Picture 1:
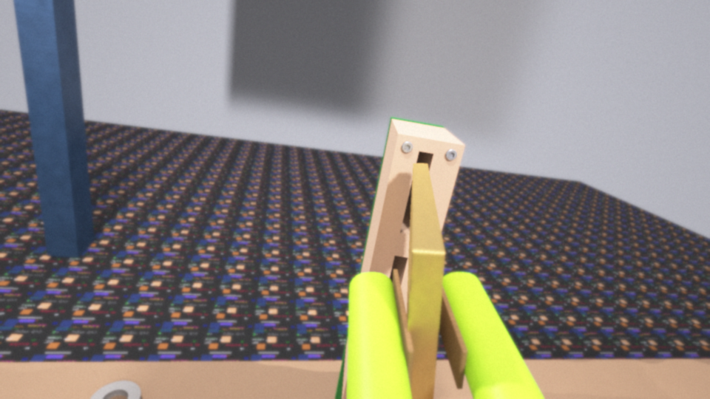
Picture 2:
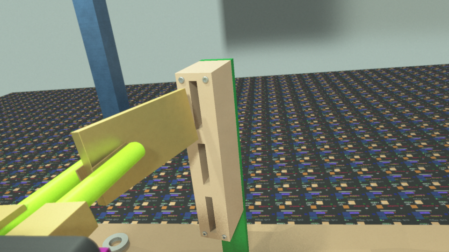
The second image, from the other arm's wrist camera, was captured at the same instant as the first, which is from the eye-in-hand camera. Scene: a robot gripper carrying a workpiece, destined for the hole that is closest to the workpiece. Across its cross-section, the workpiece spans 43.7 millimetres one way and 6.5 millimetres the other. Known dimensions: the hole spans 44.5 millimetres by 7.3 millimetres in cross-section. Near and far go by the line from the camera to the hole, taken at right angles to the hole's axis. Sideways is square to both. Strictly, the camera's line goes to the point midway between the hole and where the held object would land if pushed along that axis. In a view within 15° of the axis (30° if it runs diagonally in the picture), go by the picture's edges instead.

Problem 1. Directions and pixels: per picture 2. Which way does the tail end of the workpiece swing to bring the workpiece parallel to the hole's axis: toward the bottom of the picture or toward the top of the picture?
down
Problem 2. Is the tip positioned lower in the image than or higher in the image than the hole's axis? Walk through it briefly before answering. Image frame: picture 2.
Tip at (188, 114), hole at (196, 106)
Gap along the axis ≈ 14.1 mm
Pushed straight in, it lands at (195, 108)
Its miss has a component of 1.7 px toward the bottom of the picture
Scale that way ≈ 1.18 px/mm
Offset = 1.7 / 1.18 = 1.4 mm
Final answer: lower
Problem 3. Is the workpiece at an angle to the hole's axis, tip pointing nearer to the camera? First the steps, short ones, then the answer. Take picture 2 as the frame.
If it were straight, the workpiece would be seen about 33° from end-on
It's seen about 38° from end-on
Its tail end leans 38 - 33 = 5° further from the camera, so its tip points nearer to the camera
Final answer: yes
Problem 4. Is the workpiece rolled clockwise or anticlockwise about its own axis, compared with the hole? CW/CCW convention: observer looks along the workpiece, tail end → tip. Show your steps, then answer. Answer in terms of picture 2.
Across its tip, its midline runs from (181, 88) to (195, 139)
Matched to the hole, that would run from (185, 88) to (191, 139)
So it's rolled about 10° anticlockwise
Final answer: anticlockwise
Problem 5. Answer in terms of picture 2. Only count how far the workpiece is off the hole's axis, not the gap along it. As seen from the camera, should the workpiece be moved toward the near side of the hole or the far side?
near
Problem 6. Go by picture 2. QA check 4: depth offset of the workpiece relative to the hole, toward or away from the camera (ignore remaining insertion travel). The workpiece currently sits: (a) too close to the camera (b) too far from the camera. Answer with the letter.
b
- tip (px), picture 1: (417, 209)
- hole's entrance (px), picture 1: (416, 195)
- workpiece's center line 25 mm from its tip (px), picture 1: (418, 227)
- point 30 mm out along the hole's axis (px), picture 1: (424, 218)
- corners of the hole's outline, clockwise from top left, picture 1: (419, 151), (433, 153), (413, 235), (399, 233)
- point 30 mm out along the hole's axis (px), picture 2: (180, 119)
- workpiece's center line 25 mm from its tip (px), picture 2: (170, 124)
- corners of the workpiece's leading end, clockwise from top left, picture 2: (178, 89), (185, 88), (198, 139), (192, 139)
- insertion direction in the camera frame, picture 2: [0.32, -0.39, 0.86]
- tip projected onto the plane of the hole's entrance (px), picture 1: (414, 199)
